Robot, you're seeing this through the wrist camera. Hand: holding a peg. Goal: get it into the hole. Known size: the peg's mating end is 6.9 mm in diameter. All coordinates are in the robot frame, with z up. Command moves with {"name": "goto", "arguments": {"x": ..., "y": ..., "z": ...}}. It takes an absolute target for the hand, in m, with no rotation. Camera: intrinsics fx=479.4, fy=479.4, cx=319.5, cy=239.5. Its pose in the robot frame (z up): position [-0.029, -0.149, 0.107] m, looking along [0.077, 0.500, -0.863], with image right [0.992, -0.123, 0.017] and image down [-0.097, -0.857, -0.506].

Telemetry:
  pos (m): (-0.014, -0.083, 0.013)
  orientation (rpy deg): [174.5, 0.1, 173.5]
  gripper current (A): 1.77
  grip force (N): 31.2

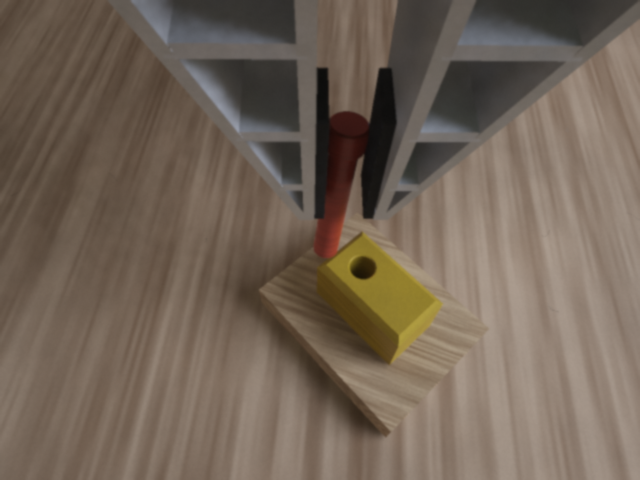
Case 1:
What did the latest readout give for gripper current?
1.77 A
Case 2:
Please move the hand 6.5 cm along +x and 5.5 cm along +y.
{"name": "goto", "arguments": {"x": 0.051, "y": -0.028, "z": 0.013}}
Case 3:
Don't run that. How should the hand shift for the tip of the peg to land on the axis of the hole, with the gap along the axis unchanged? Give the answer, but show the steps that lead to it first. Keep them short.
Now at (-0.014, -0.083, 0.013)
Move by (0.011, -0.002, 0.000)
x: -0.014 + 0.011 = -0.003
y: -0.083 - 0.002 = -0.085
z: 0.013 + 0.000 = 0.013
Answer: {"name": "goto", "arguments": {"x": -0.003, "y": -0.085, "z": 0.013}}
